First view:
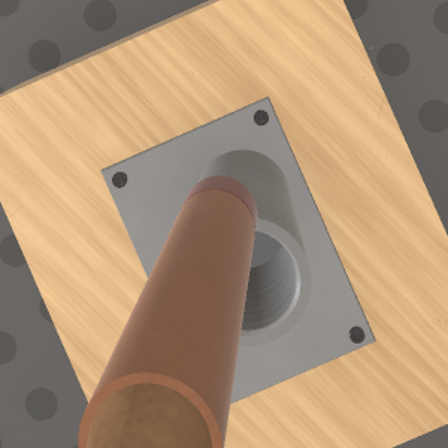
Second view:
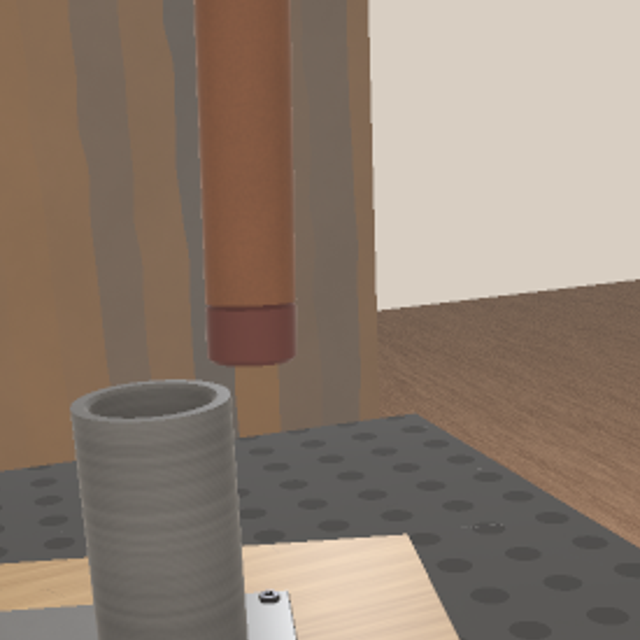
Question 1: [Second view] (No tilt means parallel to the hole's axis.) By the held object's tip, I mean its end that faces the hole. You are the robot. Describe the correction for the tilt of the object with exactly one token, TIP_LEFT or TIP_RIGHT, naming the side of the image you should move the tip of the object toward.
TIP_RIGHT
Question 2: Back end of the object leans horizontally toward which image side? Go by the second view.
Right
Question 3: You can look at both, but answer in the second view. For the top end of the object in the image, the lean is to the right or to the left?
right
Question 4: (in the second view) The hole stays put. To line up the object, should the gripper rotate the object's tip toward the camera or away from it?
Rotate the tip 4° away from the camera.
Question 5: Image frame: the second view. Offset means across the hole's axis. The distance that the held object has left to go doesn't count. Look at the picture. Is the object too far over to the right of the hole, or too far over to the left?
right
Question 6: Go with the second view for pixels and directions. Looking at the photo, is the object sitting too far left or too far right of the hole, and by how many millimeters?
Too far right, 22 mm
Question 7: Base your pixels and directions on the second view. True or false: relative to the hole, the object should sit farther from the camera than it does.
True
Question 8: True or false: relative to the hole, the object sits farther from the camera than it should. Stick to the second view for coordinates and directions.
False
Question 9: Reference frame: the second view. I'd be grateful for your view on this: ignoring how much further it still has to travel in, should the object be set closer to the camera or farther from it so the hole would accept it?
farther
